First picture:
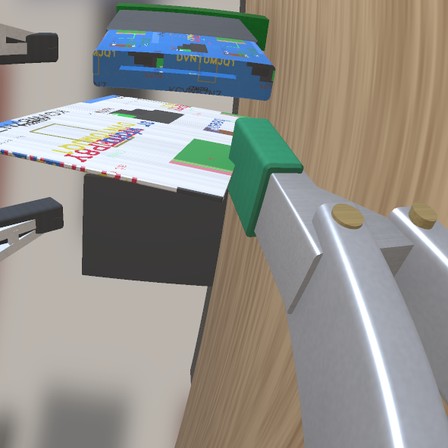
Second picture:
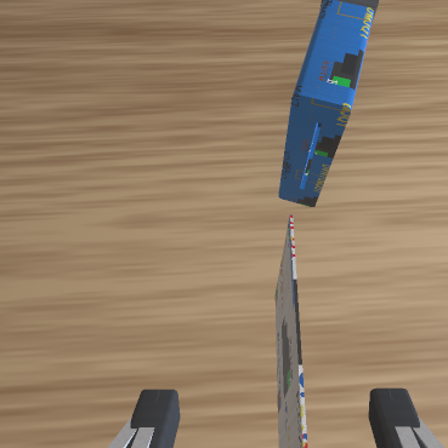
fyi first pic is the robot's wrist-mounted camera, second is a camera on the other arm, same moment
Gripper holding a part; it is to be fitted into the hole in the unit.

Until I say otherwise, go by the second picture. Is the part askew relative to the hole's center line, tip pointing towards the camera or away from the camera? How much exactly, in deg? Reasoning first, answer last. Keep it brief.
If it were straight, the part would be seen about 77° from end-on
It's seen about 61° from end-on
Its back end leans 77 - 61 = 16° towards the camera, so its tip points away from the camera
=> Away, 16°
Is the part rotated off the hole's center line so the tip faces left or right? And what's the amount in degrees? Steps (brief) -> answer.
Tip at [282, 260]
50 mm back along its center line: [289, 437]
If it were straight, that would be at [236, 428]
The difference has a component of 50.7 px right
At about 3.76 px/mm, that's 50.7 / 3.76 = 13.5 mm
Its back end leans asin(13.5 / 50) = 16° that way, so its tip points left
=> Left, 16°
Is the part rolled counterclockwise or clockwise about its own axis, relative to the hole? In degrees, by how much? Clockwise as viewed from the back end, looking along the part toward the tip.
0°
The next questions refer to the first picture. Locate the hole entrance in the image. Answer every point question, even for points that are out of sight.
[178, 71]
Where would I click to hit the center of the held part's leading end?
[179, 105]
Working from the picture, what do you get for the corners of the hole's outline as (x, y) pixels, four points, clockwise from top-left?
[120, 65], [234, 75], [234, 78], [120, 69]
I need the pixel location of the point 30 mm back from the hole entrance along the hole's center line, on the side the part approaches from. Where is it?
[179, 95]
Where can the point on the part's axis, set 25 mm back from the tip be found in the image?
[161, 114]
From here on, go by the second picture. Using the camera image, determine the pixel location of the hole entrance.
[309, 161]
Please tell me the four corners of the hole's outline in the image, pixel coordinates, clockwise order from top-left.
[317, 124], [321, 125], [304, 189], [300, 188]
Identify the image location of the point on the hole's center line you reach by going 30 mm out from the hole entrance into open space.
[290, 233]
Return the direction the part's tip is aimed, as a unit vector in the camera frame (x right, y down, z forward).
[0.00, -0.73, 0.69]
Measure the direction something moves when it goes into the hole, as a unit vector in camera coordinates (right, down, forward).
[0.29, -0.85, 0.45]
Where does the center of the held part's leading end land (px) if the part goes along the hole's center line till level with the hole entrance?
[309, 161]
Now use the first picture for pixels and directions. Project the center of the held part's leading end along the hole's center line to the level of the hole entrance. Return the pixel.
[178, 71]
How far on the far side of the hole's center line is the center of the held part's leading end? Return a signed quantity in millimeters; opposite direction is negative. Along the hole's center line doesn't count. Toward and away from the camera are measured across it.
0.1
